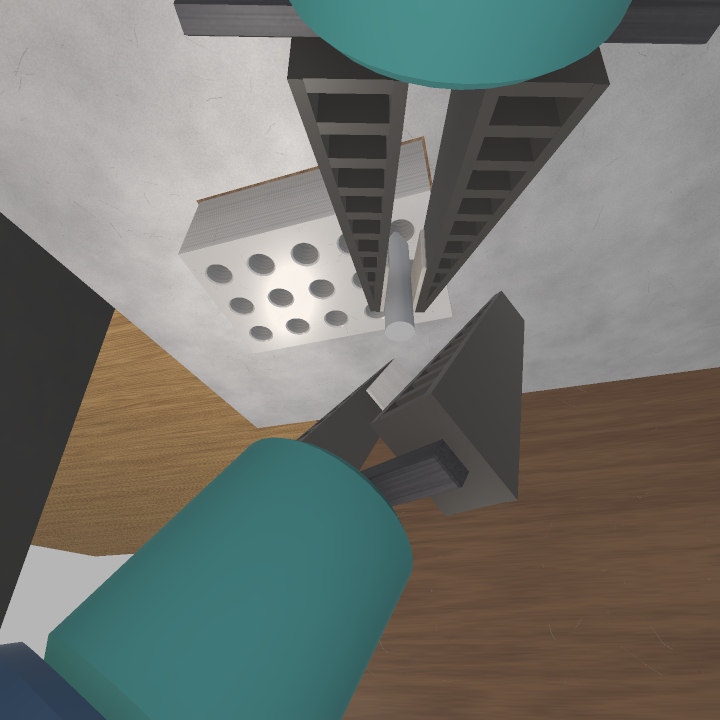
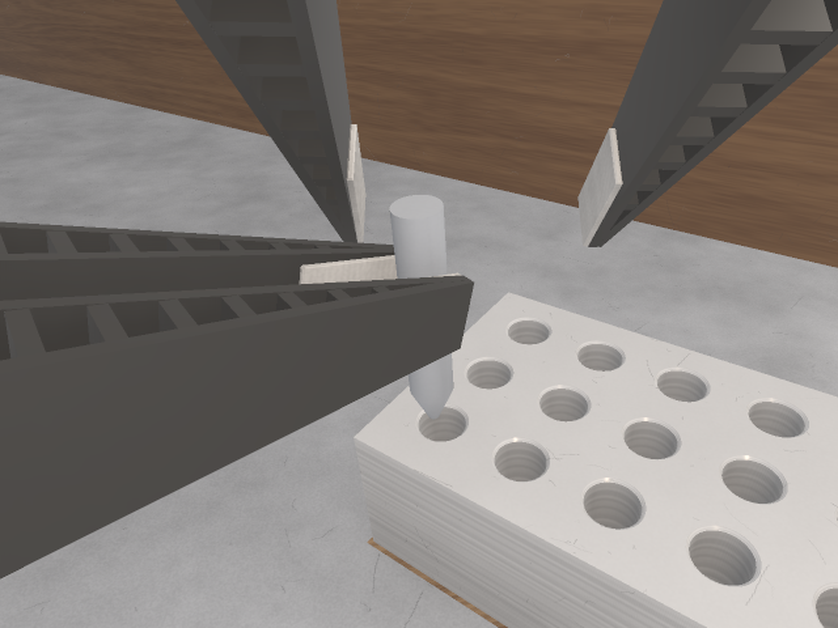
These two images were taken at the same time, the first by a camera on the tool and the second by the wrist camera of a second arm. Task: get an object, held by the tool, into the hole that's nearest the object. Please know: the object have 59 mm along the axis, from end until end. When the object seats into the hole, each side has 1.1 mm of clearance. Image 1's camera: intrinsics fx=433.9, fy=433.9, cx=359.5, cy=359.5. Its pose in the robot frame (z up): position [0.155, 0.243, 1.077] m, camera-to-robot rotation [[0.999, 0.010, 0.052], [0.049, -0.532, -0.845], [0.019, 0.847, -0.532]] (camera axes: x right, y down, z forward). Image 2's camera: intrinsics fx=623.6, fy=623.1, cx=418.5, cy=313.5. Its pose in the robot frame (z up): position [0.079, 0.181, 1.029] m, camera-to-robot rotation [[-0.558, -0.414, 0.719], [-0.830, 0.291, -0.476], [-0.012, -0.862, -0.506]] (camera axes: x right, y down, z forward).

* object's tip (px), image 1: (395, 234)
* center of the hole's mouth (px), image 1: (400, 232)
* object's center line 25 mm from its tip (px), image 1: (397, 270)
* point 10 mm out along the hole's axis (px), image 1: (401, 245)
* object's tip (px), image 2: (433, 415)
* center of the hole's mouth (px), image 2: (441, 421)
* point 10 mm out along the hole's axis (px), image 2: (439, 394)
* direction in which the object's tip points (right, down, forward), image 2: [0.07, 0.81, 0.59]
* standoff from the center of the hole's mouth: 7.6 mm
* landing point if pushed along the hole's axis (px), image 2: (435, 436)
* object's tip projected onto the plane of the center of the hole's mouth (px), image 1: (394, 223)
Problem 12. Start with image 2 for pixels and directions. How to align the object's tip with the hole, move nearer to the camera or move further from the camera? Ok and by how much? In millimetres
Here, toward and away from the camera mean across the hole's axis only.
5.1 mm further
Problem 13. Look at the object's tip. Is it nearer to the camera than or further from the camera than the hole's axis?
nearer
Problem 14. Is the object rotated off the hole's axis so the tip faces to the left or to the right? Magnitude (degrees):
0.0 degrees
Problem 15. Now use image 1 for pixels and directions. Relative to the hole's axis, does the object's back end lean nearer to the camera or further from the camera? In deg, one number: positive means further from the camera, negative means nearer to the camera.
-0.5
